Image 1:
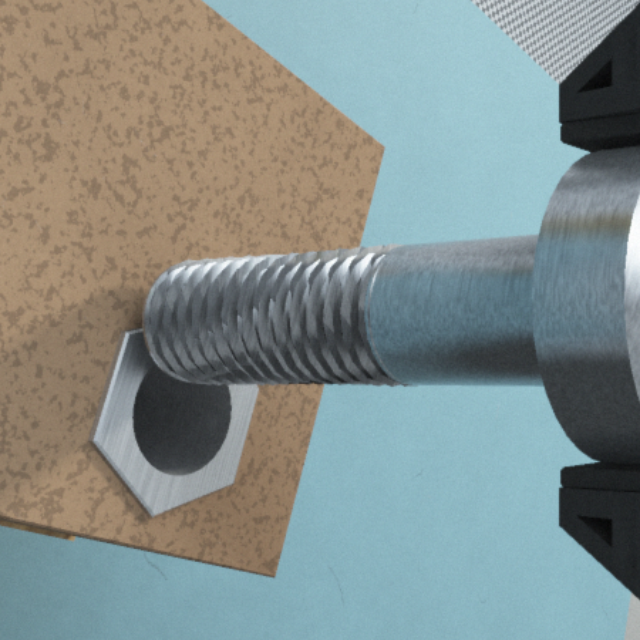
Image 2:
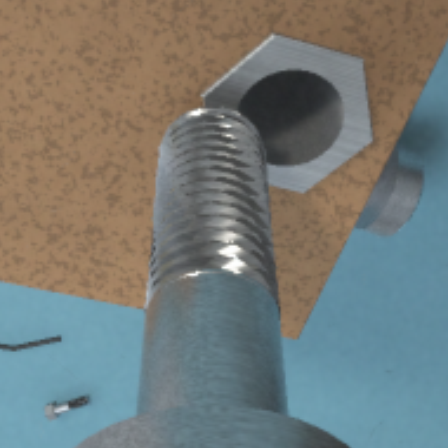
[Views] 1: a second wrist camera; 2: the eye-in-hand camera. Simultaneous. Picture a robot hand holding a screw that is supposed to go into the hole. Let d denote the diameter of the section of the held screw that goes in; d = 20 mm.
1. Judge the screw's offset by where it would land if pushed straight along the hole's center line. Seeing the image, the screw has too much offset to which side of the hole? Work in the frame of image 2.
The left
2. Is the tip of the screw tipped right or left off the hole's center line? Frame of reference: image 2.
right
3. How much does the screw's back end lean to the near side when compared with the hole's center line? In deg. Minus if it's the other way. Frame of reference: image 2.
-1
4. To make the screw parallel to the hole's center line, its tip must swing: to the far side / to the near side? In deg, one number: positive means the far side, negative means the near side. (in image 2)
1
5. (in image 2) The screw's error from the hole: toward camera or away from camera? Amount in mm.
Away from camera, 0.7 mm.
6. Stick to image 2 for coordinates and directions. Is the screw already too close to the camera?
No
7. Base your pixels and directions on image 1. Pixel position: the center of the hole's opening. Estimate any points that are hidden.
(184, 412)
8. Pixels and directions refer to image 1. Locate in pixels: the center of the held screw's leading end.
(189, 322)
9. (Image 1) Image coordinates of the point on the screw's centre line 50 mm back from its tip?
(439, 314)
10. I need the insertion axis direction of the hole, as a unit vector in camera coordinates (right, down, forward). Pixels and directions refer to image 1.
[-0.85, -0.06, 0.52]
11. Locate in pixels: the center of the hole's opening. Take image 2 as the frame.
(289, 119)
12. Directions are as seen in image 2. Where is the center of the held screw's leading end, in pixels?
(212, 150)
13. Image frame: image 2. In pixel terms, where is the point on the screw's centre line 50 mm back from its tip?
(212, 344)
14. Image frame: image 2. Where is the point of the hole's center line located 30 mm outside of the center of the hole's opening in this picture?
(314, 210)
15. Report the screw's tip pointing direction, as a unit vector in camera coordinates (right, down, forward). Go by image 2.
[0.00, -0.60, 0.80]
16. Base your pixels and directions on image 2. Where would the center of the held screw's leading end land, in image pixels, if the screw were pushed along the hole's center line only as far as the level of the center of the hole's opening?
(210, 138)
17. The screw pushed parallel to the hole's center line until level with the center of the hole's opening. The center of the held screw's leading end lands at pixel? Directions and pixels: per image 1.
(170, 321)
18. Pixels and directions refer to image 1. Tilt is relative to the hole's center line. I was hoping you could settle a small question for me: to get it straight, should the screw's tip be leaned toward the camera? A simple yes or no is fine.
Yes
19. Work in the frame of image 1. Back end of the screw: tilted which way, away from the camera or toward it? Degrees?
Toward the camera, 2°
